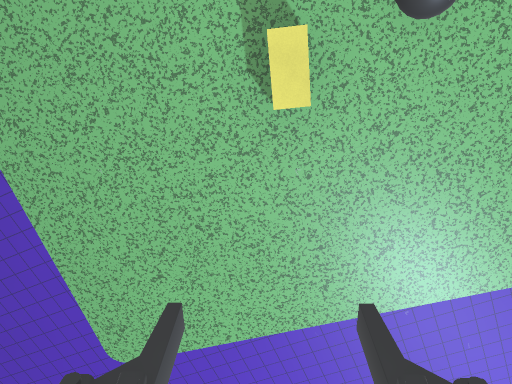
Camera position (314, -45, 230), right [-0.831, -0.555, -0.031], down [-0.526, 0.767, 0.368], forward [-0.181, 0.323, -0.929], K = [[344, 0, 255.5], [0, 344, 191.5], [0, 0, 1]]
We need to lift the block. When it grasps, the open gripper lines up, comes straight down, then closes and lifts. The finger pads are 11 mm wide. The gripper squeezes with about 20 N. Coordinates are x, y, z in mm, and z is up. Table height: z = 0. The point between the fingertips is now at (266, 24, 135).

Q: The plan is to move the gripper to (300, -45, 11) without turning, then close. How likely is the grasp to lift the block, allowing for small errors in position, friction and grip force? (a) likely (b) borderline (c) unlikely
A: a

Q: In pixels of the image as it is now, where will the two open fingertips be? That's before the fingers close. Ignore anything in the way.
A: (236, 69) and (337, 67)

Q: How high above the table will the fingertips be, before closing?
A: 11 mm
